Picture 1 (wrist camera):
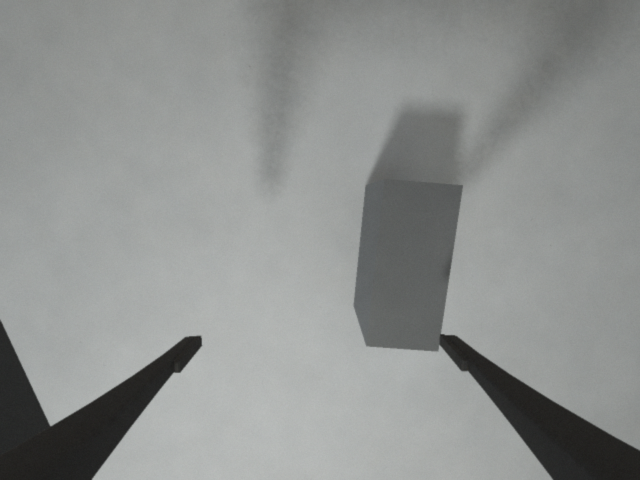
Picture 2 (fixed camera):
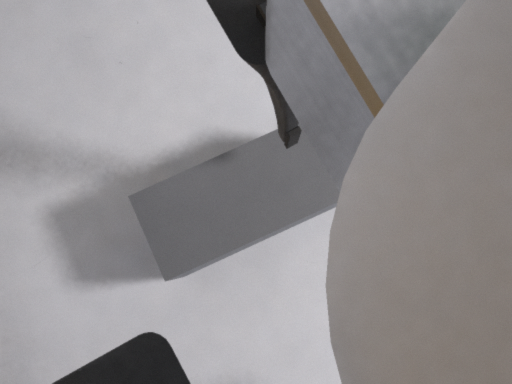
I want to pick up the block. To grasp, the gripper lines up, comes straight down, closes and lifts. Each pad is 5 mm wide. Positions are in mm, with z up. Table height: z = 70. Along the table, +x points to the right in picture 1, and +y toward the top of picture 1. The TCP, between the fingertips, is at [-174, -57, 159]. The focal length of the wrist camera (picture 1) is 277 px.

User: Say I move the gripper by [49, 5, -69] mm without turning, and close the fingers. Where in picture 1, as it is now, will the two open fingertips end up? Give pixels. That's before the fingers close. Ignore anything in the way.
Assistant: [312, 284] and [467, 283]

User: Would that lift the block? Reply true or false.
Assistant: true
